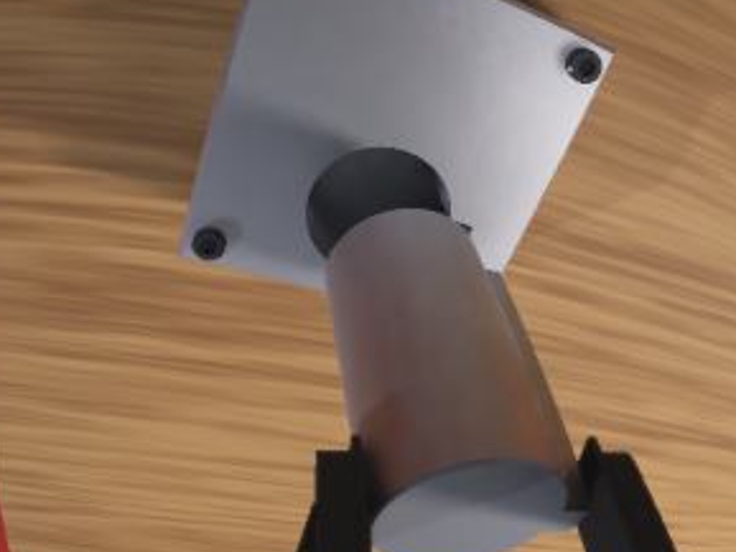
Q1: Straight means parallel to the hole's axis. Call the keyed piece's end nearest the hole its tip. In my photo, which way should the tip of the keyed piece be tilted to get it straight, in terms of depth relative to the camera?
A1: Away from the camera
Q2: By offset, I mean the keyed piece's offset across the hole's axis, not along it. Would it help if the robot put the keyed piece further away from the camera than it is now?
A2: No
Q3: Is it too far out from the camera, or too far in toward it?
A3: Too far out from the camera, 5.5 mm.
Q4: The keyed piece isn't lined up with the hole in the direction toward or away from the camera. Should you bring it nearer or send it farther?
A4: Nearer
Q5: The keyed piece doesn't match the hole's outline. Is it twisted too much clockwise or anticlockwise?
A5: anticlockwise
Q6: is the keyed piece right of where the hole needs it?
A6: yes
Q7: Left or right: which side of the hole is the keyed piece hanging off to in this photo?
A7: right
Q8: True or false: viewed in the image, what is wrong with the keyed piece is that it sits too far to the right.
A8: True
